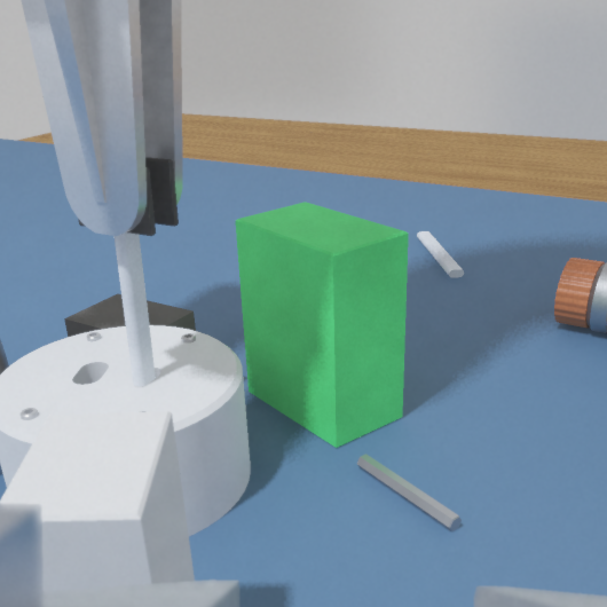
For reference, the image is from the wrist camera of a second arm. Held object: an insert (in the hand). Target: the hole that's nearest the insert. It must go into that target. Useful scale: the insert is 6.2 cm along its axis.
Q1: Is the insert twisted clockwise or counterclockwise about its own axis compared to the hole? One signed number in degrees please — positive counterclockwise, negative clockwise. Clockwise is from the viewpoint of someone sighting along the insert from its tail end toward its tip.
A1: -21

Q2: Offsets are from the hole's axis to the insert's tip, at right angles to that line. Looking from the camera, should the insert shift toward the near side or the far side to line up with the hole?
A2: Far side

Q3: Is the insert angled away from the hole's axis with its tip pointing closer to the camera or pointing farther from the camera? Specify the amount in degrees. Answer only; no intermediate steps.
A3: Closer, 1 degree

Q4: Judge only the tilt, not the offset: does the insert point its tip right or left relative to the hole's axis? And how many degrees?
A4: Left, 1 degree
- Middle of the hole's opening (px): [151, 374]
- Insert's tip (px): [144, 380]
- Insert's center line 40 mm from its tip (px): [127, 240]
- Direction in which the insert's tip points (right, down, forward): [0.03, 0.88, 0.47]
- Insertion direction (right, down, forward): [0.05, 0.87, 0.48]

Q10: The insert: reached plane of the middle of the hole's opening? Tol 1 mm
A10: Yes
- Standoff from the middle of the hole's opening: 0.2 mm
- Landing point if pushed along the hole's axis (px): [144, 381]
